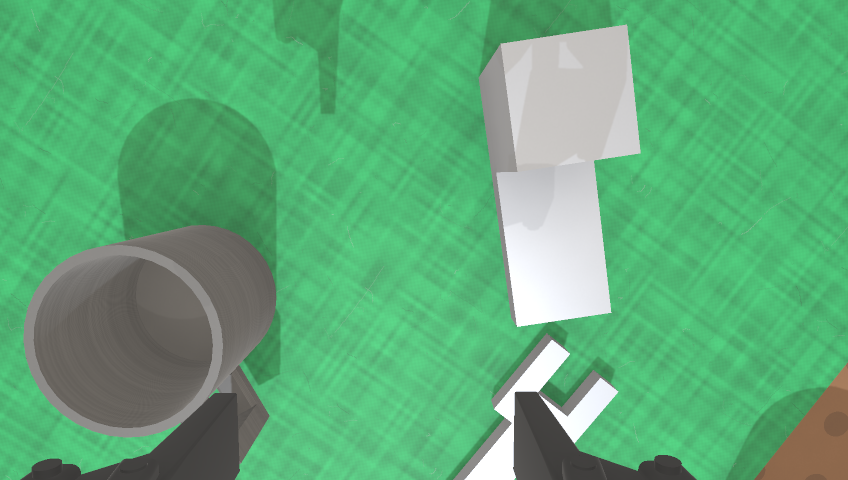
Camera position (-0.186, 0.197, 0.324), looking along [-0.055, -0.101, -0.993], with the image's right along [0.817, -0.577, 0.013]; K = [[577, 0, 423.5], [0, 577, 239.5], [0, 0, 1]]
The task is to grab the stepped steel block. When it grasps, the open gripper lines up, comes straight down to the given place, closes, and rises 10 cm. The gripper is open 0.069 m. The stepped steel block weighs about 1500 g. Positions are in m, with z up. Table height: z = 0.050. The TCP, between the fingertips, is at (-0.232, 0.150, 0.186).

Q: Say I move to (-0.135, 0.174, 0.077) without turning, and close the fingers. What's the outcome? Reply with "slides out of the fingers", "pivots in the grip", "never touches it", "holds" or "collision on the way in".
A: holds
